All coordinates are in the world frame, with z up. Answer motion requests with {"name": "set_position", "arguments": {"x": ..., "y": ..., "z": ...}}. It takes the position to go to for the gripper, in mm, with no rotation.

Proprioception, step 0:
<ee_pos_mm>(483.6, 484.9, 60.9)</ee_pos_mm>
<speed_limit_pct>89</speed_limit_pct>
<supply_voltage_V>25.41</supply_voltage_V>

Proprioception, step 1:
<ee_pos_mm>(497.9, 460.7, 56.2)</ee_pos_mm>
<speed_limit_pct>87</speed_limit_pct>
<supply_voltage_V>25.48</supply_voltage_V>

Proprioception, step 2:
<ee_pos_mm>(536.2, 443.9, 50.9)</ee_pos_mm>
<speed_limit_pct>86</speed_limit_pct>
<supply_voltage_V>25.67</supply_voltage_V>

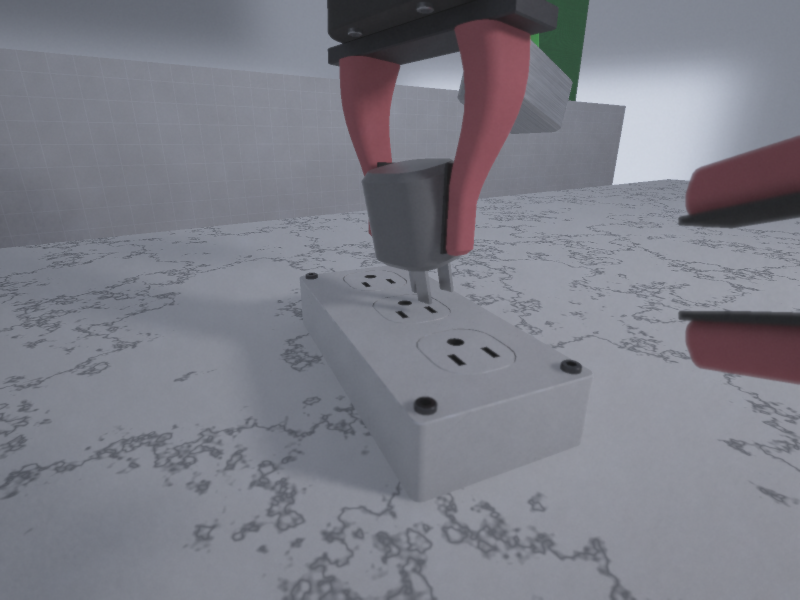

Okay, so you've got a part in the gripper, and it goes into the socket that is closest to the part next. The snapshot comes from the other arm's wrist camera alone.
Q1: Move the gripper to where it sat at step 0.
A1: {"name": "set_position", "arguments": {"x": 483.6, "y": 484.9, "z": 60.9}}
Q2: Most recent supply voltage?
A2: 25.67 V
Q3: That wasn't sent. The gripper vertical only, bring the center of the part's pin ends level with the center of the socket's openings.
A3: {"name": "set_position", "arguments": {"x": 536.2, "y": 443.9, "z": 45.9}}
